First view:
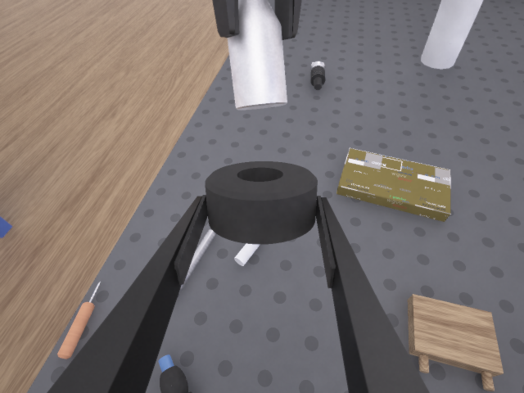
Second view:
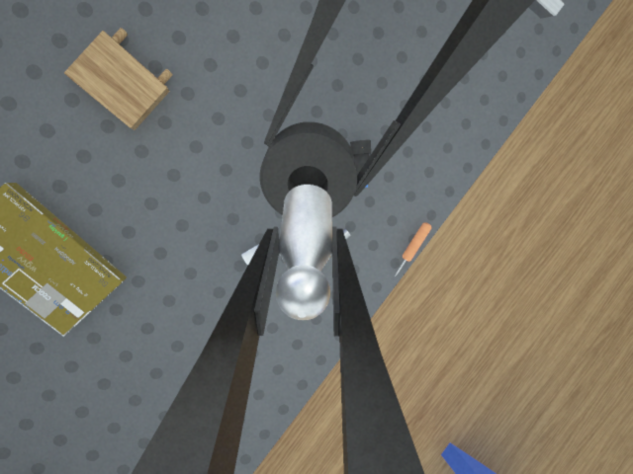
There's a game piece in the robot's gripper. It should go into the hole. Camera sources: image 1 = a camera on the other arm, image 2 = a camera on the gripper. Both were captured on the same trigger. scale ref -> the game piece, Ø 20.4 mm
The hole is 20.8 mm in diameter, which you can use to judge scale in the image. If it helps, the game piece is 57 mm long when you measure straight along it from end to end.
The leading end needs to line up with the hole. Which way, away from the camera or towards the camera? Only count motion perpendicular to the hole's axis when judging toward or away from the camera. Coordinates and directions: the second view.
Away
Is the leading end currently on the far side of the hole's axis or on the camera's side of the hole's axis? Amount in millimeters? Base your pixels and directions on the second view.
5.4 mm to the camera's side
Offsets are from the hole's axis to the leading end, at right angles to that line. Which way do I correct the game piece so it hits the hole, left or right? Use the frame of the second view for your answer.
left
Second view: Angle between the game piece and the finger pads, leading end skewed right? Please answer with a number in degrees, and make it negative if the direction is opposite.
0
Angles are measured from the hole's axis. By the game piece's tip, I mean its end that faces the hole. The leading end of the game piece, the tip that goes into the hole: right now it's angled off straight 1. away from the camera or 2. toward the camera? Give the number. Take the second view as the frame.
2
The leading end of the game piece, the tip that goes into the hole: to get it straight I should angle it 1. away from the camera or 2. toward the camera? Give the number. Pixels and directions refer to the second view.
1
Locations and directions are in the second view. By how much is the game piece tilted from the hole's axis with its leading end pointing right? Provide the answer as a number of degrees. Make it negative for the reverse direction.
-1
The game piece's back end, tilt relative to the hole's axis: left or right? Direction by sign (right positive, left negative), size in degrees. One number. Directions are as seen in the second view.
1
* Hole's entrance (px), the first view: (260, 174)
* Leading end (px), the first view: (261, 107)
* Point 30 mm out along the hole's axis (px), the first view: (258, 104)
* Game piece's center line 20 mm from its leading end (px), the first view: (256, 52)
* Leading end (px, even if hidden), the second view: (308, 203)
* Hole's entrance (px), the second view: (307, 185)
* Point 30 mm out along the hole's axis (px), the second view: (304, 214)
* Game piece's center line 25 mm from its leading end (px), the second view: (305, 244)
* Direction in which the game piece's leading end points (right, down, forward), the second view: [0.02, -0.69, 0.72]
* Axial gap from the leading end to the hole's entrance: 29.5 mm
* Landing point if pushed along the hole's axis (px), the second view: (310, 175)
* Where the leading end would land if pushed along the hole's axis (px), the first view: (262, 177)
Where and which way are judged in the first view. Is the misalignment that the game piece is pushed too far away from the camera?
No
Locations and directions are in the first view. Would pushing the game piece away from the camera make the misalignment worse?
No
